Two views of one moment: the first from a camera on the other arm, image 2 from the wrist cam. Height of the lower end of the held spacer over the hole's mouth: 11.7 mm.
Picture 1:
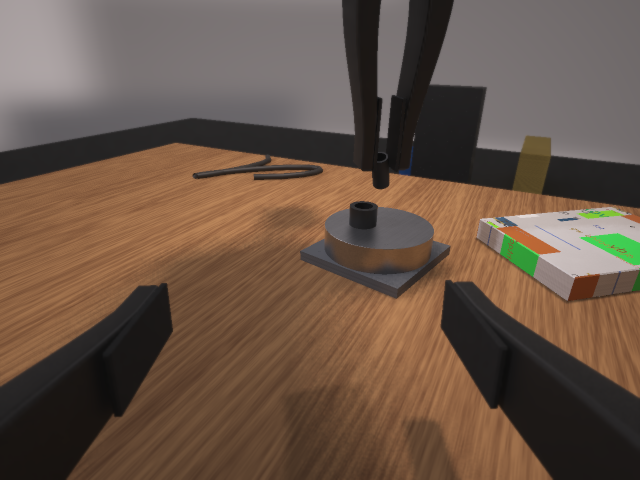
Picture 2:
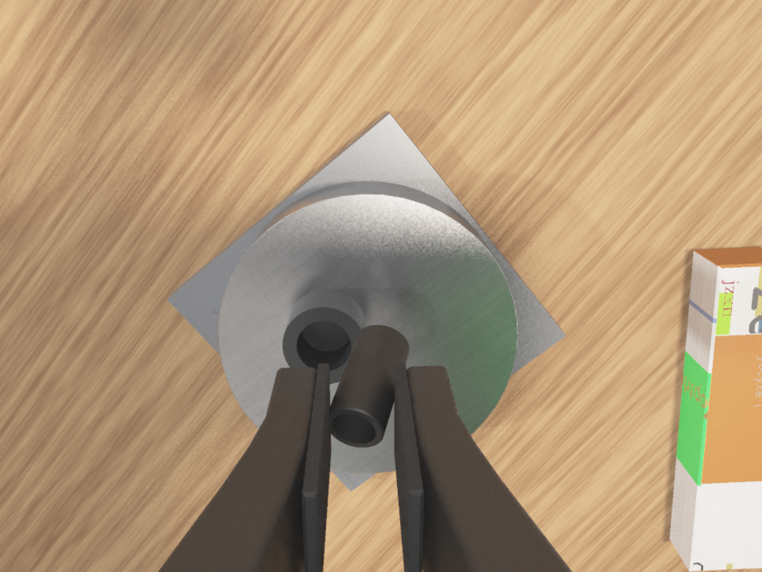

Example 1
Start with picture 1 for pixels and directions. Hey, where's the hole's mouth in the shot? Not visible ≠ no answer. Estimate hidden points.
(363, 205)

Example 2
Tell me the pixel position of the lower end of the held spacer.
(381, 183)

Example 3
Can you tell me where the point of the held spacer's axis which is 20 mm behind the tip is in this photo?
(379, 157)

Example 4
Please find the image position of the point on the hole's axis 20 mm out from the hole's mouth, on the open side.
(365, 173)

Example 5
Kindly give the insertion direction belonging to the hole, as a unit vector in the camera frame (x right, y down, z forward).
[-0.01, 0.91, 0.42]

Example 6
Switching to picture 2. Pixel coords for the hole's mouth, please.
(323, 346)

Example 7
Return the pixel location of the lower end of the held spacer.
(382, 345)

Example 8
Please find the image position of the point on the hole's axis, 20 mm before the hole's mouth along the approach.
(317, 389)

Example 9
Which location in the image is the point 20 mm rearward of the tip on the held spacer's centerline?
(354, 427)

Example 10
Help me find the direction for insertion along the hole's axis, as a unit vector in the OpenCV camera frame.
[-0.02, -0.30, 0.95]

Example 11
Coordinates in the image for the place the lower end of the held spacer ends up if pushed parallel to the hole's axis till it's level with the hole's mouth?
(382, 323)

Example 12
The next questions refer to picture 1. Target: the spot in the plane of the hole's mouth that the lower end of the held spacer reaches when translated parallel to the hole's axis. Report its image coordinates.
(379, 201)

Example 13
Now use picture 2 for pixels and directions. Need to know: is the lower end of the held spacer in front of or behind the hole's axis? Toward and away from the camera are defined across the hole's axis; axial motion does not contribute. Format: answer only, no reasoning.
In front

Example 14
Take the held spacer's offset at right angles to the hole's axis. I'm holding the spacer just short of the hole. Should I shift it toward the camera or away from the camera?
I should shift it away from the camera.

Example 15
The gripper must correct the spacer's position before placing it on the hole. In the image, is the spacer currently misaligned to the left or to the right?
To the right

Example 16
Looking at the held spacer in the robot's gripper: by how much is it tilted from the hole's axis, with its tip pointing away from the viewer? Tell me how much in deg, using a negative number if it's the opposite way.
-24

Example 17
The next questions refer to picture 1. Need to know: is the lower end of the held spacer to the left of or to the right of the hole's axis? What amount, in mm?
Right, 9.4 mm

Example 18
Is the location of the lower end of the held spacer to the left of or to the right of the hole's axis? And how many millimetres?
Right, 9.4 mm
